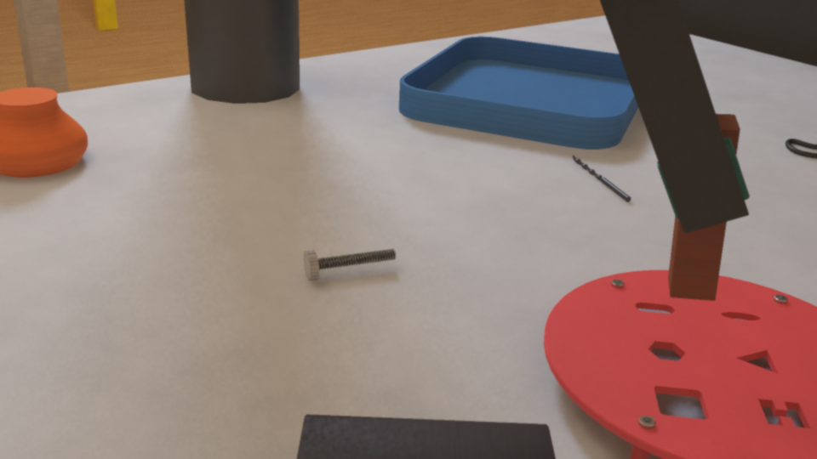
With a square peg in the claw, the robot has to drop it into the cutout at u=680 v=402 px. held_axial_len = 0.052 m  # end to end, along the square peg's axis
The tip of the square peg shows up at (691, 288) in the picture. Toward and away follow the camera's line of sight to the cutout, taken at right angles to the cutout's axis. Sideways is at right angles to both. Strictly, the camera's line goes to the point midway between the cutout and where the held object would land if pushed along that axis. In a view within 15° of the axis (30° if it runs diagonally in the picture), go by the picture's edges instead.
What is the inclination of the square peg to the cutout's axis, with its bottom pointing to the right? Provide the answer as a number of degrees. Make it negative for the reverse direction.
+4
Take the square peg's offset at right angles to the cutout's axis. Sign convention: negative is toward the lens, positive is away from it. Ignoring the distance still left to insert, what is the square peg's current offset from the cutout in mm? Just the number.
11
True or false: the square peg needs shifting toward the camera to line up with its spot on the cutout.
True
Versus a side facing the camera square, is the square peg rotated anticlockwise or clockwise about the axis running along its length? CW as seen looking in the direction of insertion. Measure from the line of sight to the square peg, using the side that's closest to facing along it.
Anticlockwise
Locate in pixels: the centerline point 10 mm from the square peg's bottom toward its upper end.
(695, 258)
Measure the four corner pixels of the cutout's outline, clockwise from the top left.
(653, 385), (700, 390), (710, 420), (660, 414)
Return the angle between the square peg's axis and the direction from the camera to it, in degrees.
60°
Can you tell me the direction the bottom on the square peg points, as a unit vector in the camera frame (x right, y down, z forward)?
[0.04, 0.89, 0.45]
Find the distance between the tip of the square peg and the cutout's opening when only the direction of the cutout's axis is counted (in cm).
3.3 cm
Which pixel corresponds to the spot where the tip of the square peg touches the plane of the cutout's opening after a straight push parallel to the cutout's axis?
(670, 379)
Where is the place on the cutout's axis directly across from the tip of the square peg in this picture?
(702, 308)
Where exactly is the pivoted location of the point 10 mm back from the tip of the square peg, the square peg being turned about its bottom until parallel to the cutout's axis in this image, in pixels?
(697, 258)
